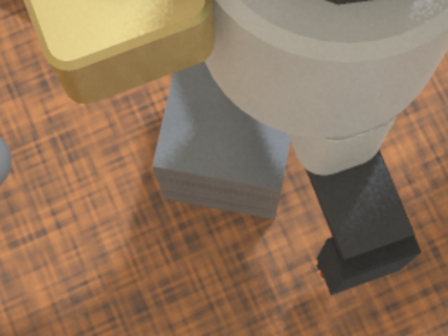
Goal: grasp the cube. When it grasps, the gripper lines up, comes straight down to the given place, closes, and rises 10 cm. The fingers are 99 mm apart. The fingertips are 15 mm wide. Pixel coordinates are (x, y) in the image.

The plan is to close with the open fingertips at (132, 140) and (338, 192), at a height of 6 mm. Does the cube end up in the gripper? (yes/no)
yes
